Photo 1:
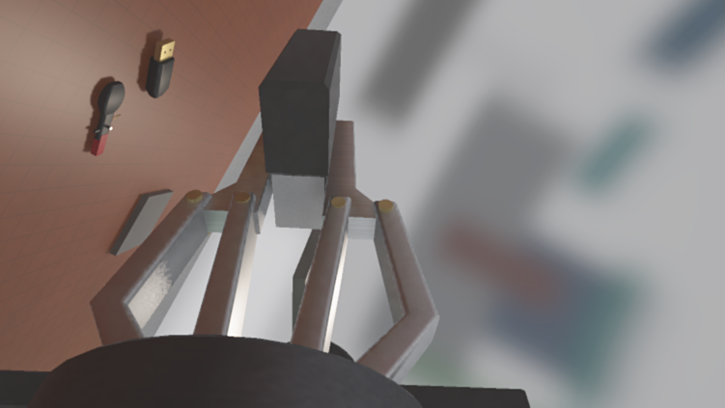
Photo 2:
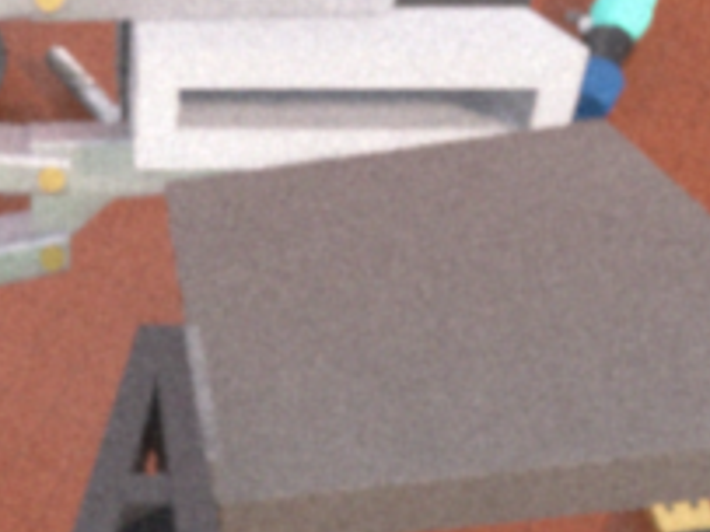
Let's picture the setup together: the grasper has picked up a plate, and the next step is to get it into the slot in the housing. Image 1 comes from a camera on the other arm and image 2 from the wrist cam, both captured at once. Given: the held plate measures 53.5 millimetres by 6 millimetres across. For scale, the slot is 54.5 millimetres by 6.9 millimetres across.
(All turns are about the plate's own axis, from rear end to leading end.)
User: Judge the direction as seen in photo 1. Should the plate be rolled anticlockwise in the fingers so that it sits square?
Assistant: Yes
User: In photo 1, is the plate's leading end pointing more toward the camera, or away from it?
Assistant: Toward
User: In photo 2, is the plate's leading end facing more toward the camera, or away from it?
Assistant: Away
